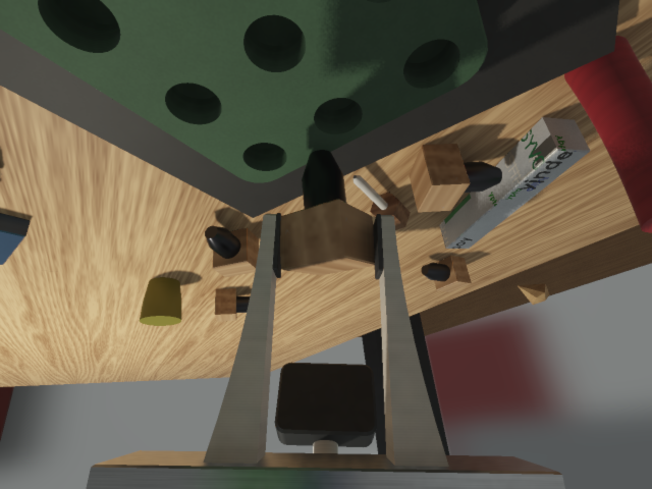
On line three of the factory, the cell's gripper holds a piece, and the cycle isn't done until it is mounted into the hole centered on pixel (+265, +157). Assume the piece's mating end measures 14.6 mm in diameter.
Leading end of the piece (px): (320, 155)
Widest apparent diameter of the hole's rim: 44 px
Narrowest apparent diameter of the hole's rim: 28 px
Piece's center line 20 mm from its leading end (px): (325, 209)
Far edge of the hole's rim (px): (267, 171)
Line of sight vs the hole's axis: 51 degrees
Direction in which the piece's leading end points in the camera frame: [-0.09, -0.97, 0.23]
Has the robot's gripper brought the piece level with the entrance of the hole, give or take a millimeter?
Yes
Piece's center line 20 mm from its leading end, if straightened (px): (326, 203)
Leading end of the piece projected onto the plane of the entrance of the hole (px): (320, 153)
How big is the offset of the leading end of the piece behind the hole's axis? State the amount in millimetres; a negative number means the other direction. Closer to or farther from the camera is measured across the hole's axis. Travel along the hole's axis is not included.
-0.8
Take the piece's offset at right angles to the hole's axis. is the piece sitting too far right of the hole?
yes
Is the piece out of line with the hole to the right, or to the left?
right
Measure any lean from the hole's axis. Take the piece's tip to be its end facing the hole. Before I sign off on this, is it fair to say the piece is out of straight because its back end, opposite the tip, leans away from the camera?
Yes
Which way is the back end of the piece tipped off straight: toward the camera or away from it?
The back end is tipped away from the camera.
